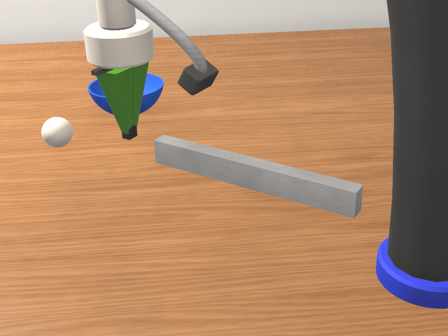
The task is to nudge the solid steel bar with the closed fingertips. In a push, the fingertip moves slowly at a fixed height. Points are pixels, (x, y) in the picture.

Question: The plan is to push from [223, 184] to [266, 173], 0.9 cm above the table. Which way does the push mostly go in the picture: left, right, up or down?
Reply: right

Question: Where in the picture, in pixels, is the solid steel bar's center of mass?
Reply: [250, 172]

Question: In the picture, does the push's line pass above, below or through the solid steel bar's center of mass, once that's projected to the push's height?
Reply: Through it

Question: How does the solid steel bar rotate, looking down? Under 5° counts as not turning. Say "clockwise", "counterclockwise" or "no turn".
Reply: no turn
